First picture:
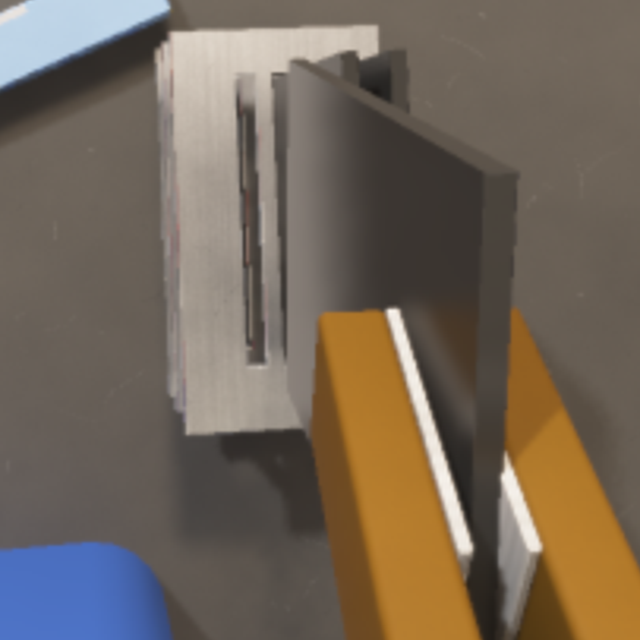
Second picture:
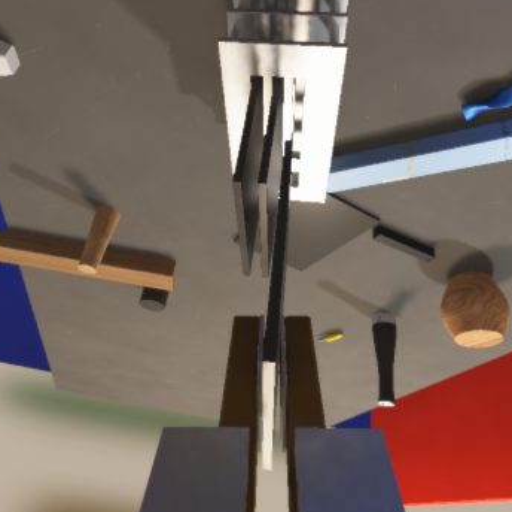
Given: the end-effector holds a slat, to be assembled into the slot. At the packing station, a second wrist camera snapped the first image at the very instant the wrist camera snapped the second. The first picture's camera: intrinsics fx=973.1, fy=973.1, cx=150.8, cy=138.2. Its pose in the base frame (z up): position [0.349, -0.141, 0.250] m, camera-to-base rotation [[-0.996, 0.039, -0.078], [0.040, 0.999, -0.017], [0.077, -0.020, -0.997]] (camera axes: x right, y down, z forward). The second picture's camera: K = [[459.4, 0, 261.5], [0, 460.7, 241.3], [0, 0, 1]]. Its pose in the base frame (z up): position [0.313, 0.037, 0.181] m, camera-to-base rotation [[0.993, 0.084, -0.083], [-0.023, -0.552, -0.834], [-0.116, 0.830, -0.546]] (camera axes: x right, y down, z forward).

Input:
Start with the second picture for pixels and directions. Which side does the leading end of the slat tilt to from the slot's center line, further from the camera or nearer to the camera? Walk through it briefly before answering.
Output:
Leading end at (285, 208)
50 mm back along its center line: (278, 296)
If it were straight, that would be at (274, 311)
The difference has a component of 12.4 px nearer to the camera
At about 1.17 px/mm, that's 12.4 / 1.17 = 10.6 mm
Its tail end leans asin(10.6 / 50) = 12° that way, so its leading end points further from the camera
Answer: further

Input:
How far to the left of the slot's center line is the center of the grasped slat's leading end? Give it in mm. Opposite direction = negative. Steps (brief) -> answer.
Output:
Leading end at (285, 208), slot at (296, 140)
Gap along the axis ≈ 41.9 mm
Pushed straight in, it lands at (293, 140)
Its miss has a component of 2.7 px to the left
Scale that way ≈ 2.03 px/mm
Offset = 2.7 / 2.03 = 1.3 mm
Answer: 1.3
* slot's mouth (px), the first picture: (251, 220)
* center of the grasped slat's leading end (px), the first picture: (295, 230)
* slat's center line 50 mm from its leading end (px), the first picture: (362, 324)
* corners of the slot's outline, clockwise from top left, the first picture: (235, 75), (255, 74), (267, 366), (247, 367)
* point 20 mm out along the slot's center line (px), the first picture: (267, 226)
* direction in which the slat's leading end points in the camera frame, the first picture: [-0.06, -0.19, 0.98]
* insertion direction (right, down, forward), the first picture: [-0.08, 0.02, 1.00]
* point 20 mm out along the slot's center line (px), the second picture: (292, 170)
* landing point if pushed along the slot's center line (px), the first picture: (257, 218)

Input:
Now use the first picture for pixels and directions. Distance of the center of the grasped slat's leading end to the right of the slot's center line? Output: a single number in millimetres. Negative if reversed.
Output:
1.3
